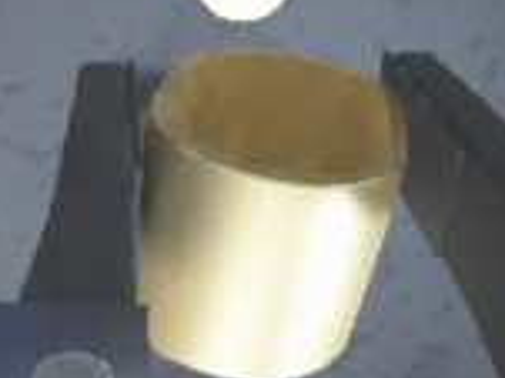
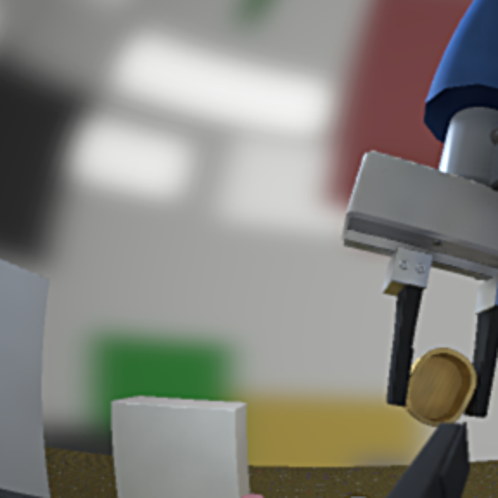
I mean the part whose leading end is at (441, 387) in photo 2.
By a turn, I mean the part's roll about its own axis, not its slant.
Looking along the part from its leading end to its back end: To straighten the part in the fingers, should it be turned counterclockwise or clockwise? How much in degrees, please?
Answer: 19° counterclockwise
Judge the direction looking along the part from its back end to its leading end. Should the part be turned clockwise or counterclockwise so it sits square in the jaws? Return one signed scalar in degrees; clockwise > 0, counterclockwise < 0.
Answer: 19
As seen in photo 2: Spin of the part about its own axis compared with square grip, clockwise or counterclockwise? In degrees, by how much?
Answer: 19° clockwise
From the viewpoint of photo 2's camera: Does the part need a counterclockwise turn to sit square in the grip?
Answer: Yes
